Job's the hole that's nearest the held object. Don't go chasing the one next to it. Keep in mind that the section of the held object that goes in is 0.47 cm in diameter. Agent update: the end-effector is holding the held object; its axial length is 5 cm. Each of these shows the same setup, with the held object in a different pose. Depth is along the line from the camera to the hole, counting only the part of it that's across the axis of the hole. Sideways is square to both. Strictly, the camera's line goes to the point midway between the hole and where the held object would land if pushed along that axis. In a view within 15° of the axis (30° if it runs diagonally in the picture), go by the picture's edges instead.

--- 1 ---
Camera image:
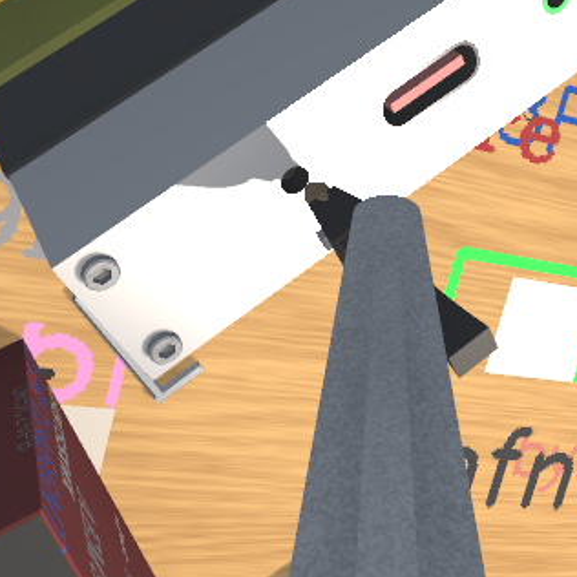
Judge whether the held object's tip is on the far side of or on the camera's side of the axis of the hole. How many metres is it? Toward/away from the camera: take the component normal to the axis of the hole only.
0.001 m to the far side
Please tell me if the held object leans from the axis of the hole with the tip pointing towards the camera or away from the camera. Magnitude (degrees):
0 degrees
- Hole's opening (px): (295, 180)
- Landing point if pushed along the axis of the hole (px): (303, 180)
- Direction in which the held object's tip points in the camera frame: [-0.51, -0.45, 0.73]
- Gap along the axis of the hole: 0.003 m

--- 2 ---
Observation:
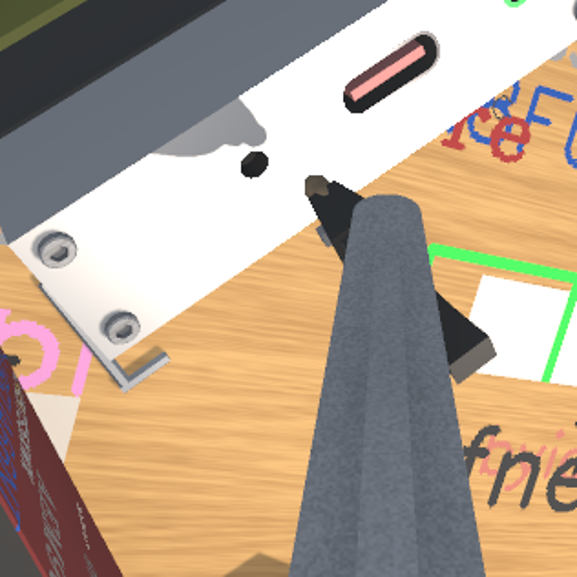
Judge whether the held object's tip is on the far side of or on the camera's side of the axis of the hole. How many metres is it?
0.004 m to the far side
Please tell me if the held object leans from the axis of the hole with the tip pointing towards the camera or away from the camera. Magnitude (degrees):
3 degrees towards
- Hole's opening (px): (254, 164)
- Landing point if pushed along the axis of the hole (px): (286, 157)
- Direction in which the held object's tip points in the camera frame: [-0.51, -0.50, 0.70]
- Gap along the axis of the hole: 0.010 m

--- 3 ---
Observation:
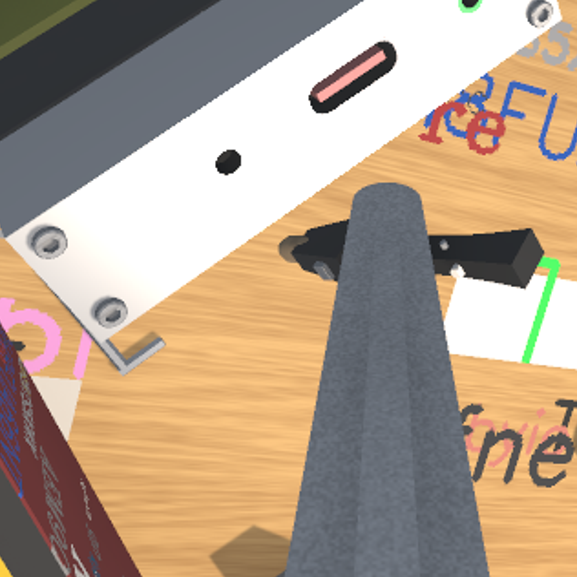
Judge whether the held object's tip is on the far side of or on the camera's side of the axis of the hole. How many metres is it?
0.001 m to the far side
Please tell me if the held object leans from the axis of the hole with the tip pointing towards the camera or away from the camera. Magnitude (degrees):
9 degrees away
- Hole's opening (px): (228, 162)
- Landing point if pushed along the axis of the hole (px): (220, 172)
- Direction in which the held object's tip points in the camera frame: [-0.75, 0.01, 0.66]
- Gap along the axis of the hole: 0.030 m

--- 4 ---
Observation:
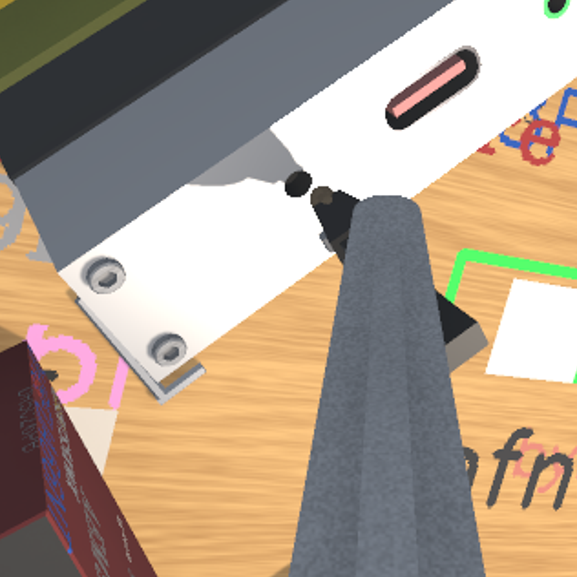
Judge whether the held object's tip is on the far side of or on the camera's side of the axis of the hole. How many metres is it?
0.002 m to the far side
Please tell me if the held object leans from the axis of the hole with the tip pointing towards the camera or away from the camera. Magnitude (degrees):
5 degrees away
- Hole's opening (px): (298, 184)
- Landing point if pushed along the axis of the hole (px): (308, 184)
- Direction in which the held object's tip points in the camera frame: [-0.45, -0.42, 0.79]
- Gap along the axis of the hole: 0.004 m

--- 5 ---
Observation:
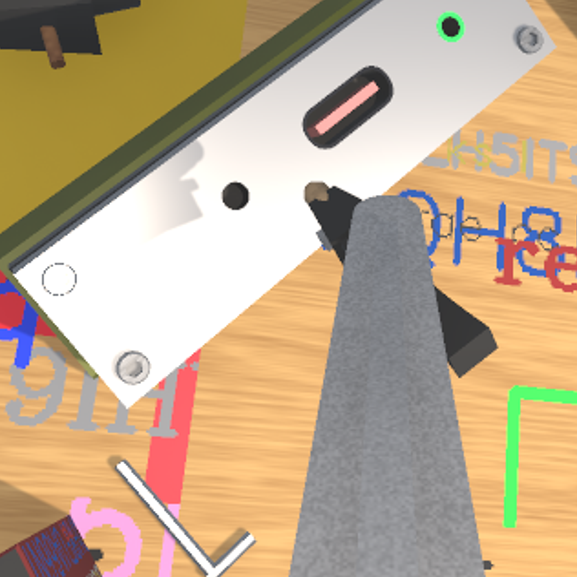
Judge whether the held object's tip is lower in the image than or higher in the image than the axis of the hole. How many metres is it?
0.000 m
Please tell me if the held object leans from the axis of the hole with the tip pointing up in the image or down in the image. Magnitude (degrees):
29 degrees up
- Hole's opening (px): (235, 196)
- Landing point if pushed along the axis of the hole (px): (272, 195)
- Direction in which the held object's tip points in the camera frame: [-0.51, -0.45, 0.73]
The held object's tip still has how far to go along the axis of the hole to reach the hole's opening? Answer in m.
Hard to tell from nearly end-on: roughly 0.013 to 0.032 m. A look from the side would settle it.

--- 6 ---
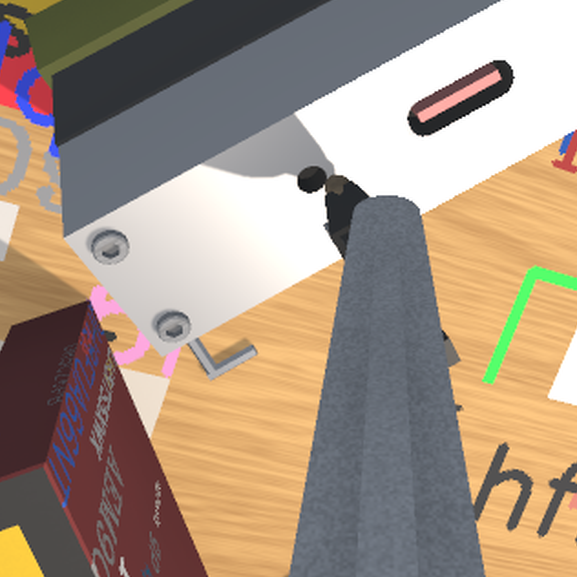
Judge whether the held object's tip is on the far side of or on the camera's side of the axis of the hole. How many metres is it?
0.002 m to the far side
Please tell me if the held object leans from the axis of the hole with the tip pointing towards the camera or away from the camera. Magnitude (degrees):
0 degrees
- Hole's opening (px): (311, 179)
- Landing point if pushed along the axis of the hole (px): (332, 177)
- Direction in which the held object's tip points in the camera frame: [-0.31, -0.50, 0.81]
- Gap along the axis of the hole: 0.002 m

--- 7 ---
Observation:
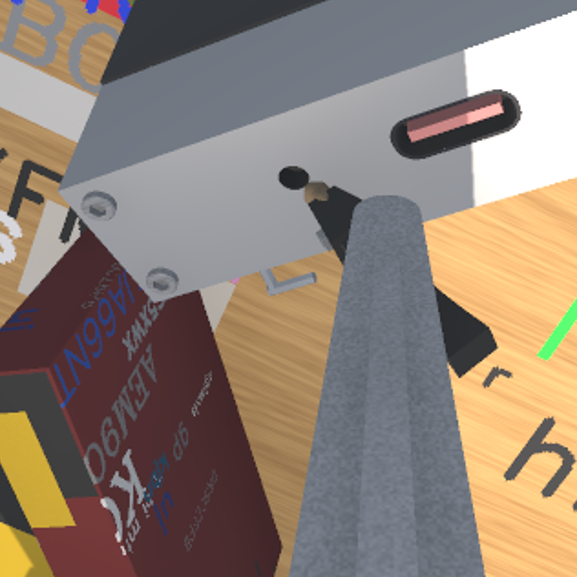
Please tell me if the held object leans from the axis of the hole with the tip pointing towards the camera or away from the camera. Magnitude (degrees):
14 degrees away
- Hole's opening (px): (293, 178)
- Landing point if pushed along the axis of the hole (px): (312, 178)
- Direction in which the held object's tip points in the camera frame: [-0.51, -0.45, 0.73]
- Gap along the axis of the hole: 0.003 m

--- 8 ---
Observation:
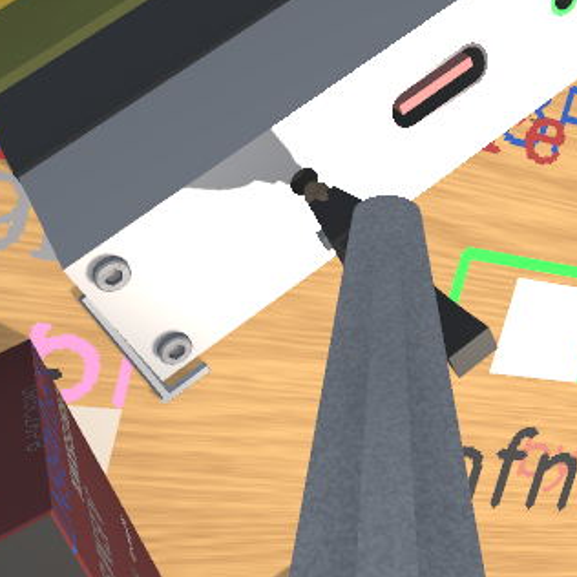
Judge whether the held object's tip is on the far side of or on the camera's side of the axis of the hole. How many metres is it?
0.000 m
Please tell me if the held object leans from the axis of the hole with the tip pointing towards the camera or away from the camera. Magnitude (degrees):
0 degrees
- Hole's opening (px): (304, 181)
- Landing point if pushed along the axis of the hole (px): (304, 181)
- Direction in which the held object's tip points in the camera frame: [-0.51, -0.45, 0.73]
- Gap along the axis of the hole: 0.003 m
